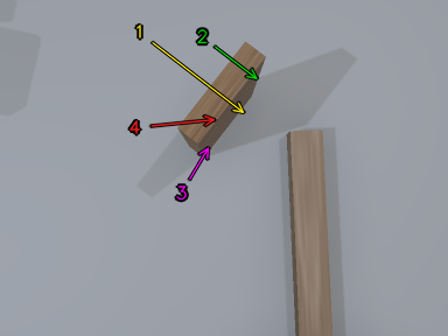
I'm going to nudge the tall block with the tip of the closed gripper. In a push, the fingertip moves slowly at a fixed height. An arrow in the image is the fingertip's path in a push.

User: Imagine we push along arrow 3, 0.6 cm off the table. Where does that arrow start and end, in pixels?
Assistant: From (189, 179) to (208, 148)

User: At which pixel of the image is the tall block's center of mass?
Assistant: (221, 109)

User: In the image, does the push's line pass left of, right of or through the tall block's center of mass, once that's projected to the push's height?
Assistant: Through it

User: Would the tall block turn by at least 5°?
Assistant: No.
